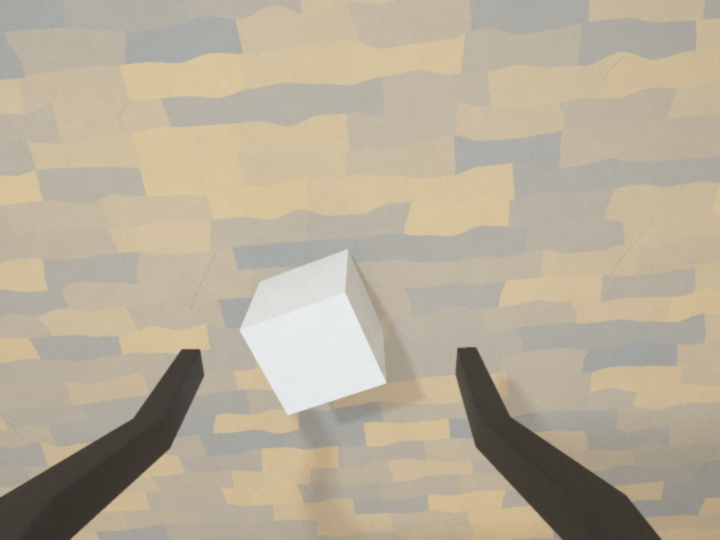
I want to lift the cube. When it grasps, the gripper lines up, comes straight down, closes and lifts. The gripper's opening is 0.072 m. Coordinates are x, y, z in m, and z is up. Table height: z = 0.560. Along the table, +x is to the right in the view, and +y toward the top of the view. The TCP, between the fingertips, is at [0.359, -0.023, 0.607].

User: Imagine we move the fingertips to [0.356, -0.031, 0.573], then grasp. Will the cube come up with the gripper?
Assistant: Yes.

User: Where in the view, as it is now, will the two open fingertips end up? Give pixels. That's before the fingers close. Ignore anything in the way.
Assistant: [220, 326] and [427, 325]

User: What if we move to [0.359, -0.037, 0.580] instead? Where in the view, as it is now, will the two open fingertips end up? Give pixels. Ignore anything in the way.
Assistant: [229, 353] and [440, 352]

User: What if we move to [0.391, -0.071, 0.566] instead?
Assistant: [327, 405] and [511, 404]
